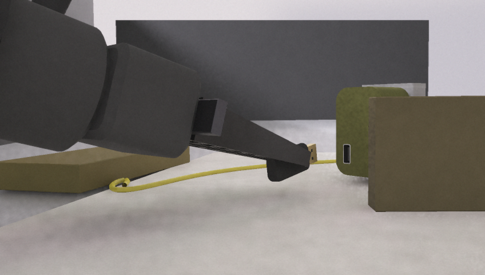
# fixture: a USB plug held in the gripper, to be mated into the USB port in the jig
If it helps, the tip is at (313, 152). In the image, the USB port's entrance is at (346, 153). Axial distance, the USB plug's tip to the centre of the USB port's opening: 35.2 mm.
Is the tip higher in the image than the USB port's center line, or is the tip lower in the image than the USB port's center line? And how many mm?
Higher, 3 mm
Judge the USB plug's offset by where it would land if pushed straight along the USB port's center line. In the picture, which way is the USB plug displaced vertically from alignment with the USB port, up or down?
Up
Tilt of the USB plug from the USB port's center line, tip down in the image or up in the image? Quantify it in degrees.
Up, 9°
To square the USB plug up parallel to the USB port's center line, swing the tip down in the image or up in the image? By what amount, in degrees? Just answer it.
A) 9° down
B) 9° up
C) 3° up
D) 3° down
A
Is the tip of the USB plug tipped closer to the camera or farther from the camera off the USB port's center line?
Farther
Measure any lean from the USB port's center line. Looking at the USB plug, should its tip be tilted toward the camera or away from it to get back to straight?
toward
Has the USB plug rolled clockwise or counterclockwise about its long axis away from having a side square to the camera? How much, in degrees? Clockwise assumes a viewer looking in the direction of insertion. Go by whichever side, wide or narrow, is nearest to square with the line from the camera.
Clockwise, 20°
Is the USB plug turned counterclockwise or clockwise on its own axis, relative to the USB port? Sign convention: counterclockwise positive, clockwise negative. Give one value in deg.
0
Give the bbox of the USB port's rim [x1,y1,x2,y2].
[343, 144, 349, 163]
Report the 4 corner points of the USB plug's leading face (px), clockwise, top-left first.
(310, 143), (316, 143), (317, 161), (311, 161)
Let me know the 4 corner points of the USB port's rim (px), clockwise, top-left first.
(343, 144), (349, 145), (349, 163), (343, 162)
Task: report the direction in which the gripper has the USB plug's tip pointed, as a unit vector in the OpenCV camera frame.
[0.63, -0.19, 0.75]
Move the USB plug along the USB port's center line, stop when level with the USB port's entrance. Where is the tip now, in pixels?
(346, 149)
